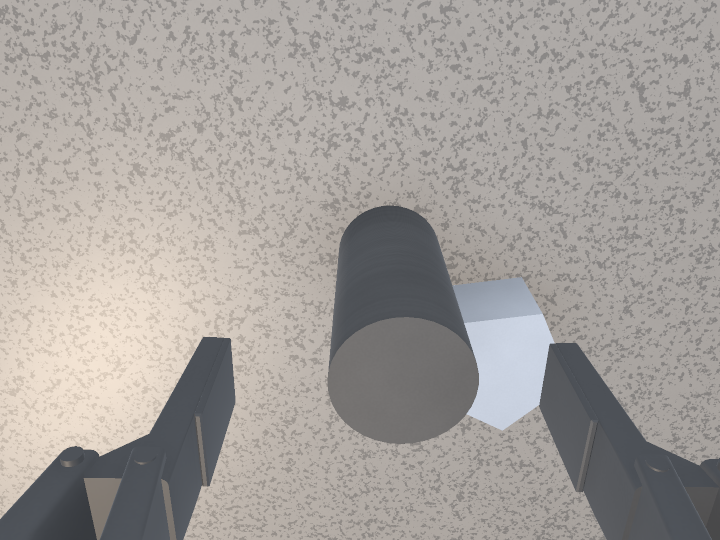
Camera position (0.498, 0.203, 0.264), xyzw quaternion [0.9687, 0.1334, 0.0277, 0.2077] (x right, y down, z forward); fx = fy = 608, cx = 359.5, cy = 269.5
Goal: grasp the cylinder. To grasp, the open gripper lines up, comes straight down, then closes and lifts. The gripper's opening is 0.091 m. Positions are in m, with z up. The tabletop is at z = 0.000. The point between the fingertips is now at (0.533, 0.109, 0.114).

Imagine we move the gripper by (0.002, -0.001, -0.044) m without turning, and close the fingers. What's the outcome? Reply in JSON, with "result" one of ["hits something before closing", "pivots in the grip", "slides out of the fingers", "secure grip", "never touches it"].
{"result": "secure grip"}

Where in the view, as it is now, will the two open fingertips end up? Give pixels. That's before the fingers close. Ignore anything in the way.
(262, 305) and (514, 309)

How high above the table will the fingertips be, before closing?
0.070 m
